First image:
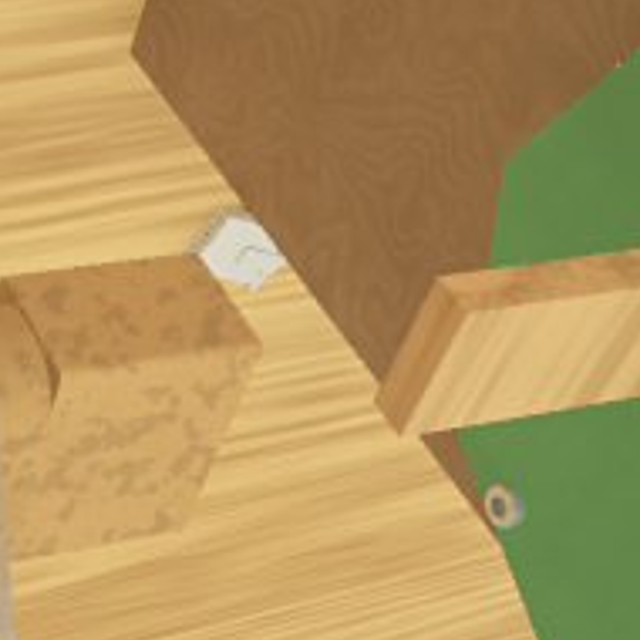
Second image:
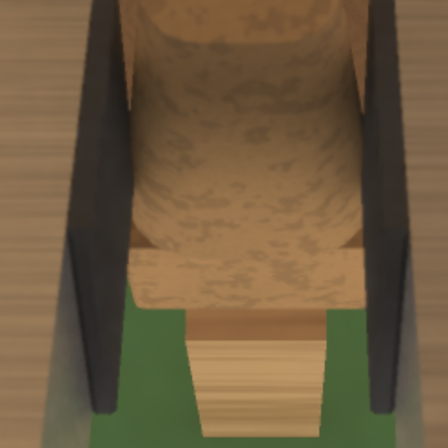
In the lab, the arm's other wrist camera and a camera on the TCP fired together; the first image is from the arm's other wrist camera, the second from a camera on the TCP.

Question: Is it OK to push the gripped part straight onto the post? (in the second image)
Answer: Yes. It's lined up and straight, so slide it straight on.
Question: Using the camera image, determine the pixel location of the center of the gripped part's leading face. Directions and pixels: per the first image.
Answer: (190, 395)
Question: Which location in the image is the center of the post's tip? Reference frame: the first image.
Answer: (418, 359)
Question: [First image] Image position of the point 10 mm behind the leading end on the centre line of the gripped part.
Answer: (92, 410)
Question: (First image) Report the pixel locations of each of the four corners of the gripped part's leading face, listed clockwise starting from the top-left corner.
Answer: (196, 246), (267, 346), (183, 534), (124, 436)
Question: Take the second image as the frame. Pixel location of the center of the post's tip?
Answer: (256, 319)
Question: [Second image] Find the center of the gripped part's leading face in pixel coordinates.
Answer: (252, 249)
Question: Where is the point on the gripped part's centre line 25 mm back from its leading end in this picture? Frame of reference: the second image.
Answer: (248, 160)
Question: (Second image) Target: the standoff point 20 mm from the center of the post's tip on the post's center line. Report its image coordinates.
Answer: (253, 265)
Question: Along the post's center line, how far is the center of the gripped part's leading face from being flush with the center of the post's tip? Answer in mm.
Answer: 25.1 mm
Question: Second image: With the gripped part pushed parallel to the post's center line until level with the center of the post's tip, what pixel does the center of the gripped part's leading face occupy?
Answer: (256, 319)
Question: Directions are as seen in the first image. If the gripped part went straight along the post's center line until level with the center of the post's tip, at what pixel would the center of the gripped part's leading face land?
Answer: (418, 359)
